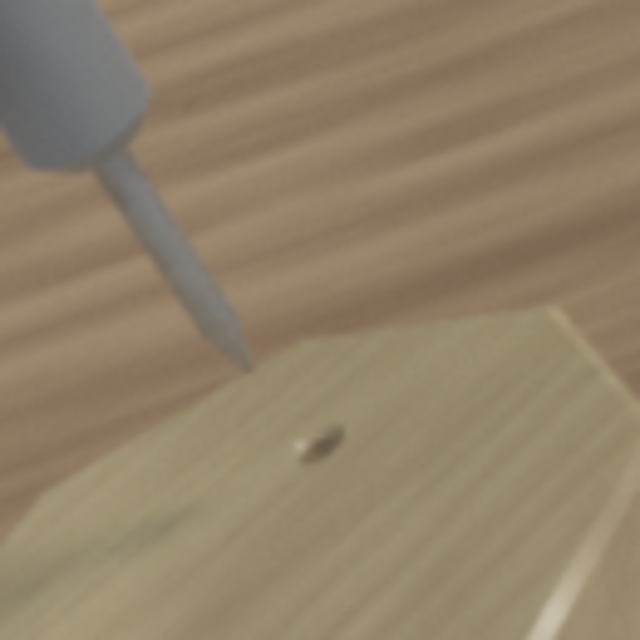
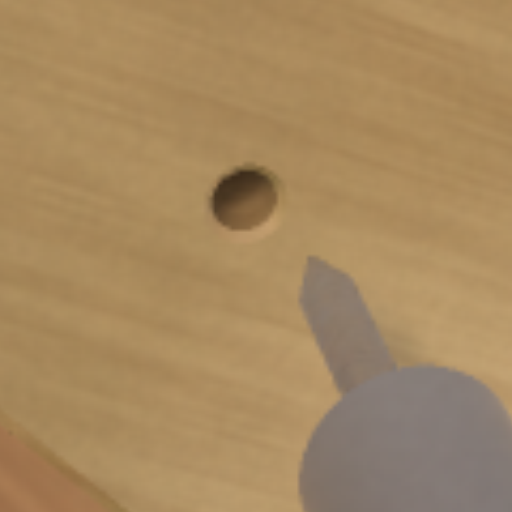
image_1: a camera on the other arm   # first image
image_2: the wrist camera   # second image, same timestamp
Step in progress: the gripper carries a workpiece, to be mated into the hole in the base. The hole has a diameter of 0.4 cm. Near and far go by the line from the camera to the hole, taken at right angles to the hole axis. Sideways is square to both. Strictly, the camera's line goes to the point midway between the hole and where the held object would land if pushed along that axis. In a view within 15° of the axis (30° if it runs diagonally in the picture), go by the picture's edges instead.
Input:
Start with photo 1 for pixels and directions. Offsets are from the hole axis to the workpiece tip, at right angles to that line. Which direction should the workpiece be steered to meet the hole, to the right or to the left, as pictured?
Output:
It should be steered to the right.
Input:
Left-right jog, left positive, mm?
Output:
-1 mm
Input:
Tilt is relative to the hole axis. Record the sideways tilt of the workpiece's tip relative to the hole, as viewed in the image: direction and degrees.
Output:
Right, 2°
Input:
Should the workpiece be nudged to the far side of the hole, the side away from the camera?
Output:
Yes
